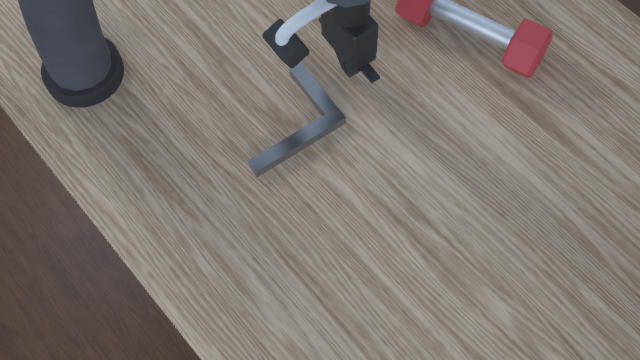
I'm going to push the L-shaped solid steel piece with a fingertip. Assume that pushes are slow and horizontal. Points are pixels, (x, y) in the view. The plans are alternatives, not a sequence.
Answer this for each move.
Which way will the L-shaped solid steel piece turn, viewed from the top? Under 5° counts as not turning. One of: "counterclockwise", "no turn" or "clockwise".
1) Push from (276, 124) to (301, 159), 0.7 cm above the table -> counterclockwise
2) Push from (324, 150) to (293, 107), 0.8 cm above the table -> no turn
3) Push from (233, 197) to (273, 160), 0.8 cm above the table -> no turn
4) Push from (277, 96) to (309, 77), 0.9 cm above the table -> clockwise
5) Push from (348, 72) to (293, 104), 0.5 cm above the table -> counterclockwise
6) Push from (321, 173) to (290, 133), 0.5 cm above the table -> clockwise
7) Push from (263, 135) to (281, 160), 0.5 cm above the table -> counterclockwise
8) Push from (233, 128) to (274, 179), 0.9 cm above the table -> counterclockwise
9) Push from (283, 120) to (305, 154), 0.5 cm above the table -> counterclockwise
